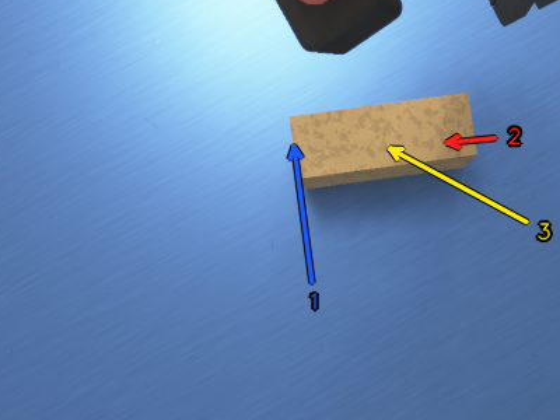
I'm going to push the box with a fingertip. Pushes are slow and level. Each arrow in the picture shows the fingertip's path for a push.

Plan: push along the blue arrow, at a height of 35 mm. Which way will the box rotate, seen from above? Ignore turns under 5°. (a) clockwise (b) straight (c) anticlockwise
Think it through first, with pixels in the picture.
The push goes from (311, 282) to (294, 146).
In the picture, it goes mostly up.
The center of mass is at (380, 143). Projected to the push's height, it's at (382, 138).
The push's line passes left of the center of mass.
Pushing up, left of the center of mass, turns it clockwise.
Answer: a
